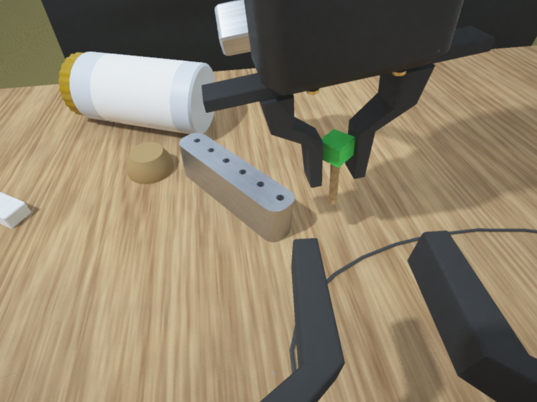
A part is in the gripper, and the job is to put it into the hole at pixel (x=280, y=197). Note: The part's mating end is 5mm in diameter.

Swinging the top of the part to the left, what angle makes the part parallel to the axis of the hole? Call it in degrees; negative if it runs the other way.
-7

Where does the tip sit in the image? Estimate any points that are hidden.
(332, 201)

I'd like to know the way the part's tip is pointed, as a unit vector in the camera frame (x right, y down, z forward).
[0.17, 0.70, 0.70]

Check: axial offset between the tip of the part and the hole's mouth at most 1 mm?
yes

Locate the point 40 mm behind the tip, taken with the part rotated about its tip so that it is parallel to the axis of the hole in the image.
(345, 149)

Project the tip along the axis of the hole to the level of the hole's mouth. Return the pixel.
(332, 202)
